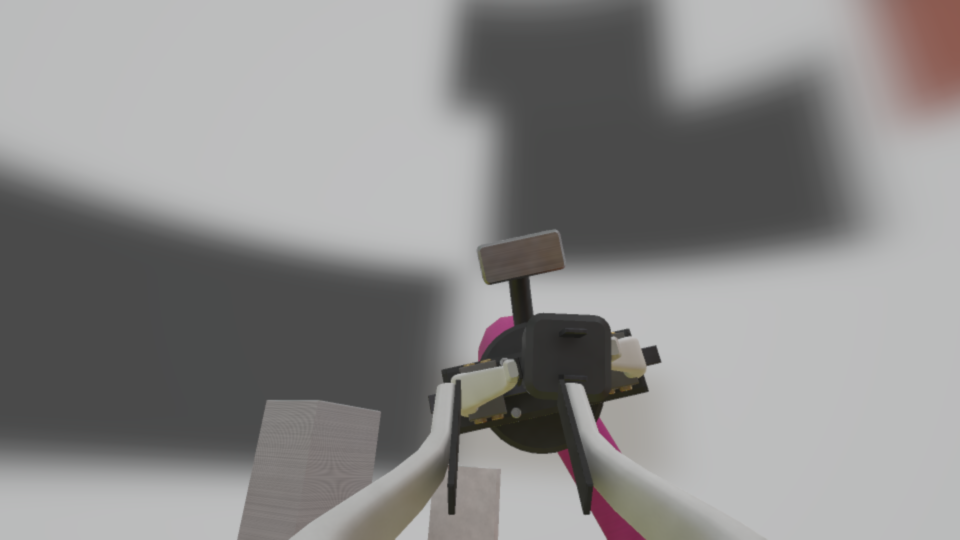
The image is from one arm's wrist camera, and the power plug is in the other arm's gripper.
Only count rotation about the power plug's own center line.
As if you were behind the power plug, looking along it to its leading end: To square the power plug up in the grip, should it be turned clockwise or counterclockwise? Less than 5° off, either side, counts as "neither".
clockwise
